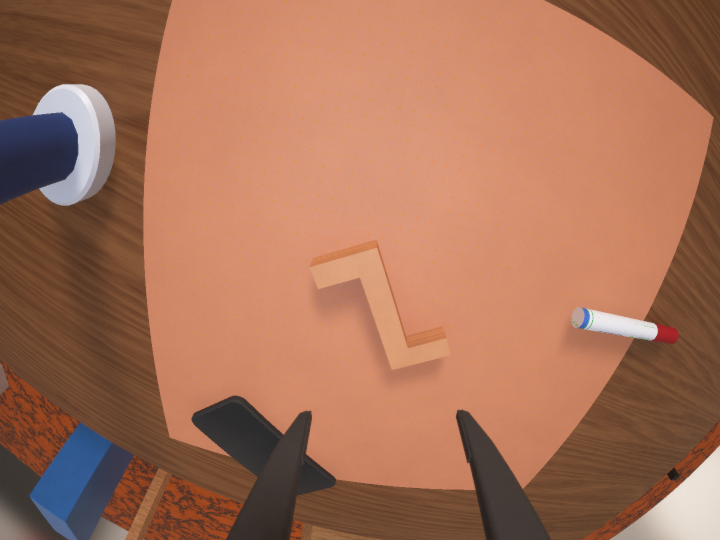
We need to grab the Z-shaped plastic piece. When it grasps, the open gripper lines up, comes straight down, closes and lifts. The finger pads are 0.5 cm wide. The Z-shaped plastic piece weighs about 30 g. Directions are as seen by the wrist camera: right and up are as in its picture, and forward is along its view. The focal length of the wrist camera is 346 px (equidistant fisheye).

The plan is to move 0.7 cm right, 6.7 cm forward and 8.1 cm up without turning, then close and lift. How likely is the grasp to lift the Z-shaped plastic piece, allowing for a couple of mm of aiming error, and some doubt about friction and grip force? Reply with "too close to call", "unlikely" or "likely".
unlikely

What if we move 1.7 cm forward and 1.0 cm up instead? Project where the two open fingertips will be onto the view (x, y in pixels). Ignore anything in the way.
(315, 379) and (448, 379)

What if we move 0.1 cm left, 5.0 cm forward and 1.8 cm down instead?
(323, 408) and (430, 408)
